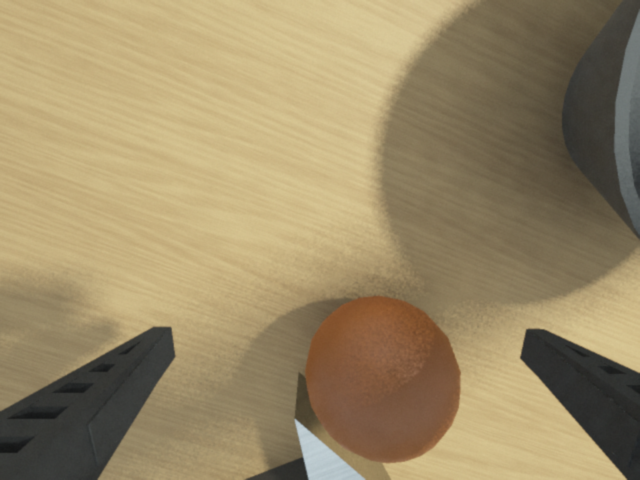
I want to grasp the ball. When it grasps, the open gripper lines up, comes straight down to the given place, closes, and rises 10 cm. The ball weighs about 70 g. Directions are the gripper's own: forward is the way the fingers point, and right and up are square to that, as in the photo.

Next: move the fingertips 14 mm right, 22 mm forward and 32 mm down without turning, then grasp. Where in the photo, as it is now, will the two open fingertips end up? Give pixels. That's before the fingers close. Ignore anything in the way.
(243, 379) and (506, 380)

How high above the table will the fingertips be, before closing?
35 mm

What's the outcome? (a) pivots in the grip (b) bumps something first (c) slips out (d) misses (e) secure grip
e

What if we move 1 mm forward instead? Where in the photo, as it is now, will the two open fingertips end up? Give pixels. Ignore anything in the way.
(175, 340) and (520, 342)
